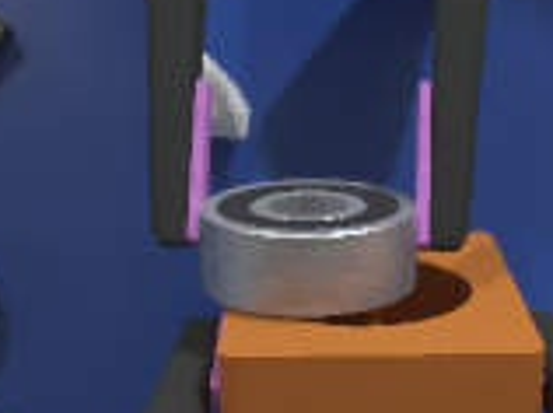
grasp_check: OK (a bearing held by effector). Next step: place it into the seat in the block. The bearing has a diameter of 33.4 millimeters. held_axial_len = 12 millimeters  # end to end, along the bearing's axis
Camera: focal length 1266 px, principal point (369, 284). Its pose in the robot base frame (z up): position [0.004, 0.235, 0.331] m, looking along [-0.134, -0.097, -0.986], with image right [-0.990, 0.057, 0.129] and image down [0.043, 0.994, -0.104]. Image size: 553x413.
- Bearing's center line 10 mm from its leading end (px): (308, 218)
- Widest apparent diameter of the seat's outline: 219 px
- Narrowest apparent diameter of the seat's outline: 70 px
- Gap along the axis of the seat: 0.0011 m
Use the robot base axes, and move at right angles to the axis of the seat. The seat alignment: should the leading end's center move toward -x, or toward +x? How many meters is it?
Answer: 0.0082 m -x
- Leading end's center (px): (309, 280)
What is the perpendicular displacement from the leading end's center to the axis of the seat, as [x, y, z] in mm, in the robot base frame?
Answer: [-8.2, 0.8, 1.8]
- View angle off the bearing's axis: 72 degrees
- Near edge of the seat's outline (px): (365, 326)
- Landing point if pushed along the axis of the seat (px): (309, 286)
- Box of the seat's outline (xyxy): [253, 256, 472, 326]
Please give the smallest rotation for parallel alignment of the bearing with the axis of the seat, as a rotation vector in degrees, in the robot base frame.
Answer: [0, 0, 0]
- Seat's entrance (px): (362, 288)
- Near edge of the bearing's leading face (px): (307, 316)
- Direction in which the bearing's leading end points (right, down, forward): [0.00, 0.95, 0.31]
